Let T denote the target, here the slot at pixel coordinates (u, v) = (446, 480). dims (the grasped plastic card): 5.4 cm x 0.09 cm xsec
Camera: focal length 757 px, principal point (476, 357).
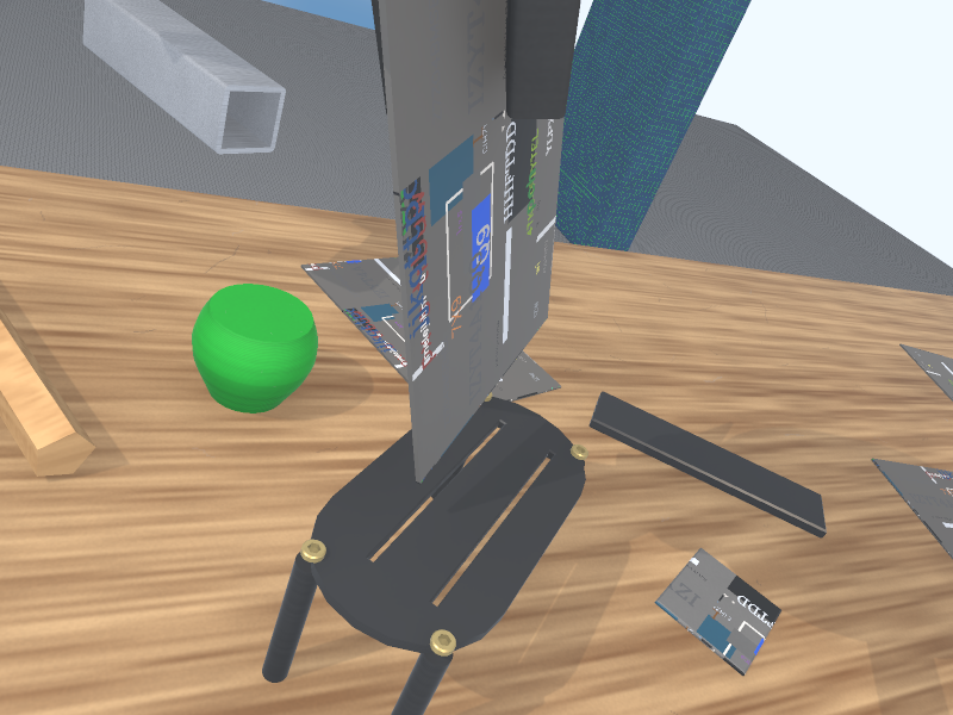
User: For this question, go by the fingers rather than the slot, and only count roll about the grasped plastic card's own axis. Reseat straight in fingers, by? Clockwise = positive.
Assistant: -29°

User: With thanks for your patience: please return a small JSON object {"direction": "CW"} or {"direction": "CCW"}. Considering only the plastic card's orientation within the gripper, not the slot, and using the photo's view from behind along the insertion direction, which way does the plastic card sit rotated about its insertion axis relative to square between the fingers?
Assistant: {"direction": "CW"}

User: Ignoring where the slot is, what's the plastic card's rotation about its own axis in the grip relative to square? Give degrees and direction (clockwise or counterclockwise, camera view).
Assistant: 29° clockwise

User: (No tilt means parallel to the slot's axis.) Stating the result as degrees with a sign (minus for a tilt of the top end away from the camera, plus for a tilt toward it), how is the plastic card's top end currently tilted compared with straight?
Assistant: +12°

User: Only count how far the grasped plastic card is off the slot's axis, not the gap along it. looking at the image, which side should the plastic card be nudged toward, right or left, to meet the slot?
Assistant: left

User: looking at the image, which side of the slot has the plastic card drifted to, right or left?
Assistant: right

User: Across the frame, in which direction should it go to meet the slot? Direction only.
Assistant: left

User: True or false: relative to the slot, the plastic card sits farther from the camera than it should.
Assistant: True

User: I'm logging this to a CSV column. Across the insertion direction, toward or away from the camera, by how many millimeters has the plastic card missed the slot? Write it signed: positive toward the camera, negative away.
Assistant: -10.0

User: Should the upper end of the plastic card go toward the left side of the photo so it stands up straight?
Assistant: No

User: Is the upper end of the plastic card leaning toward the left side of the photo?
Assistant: Yes
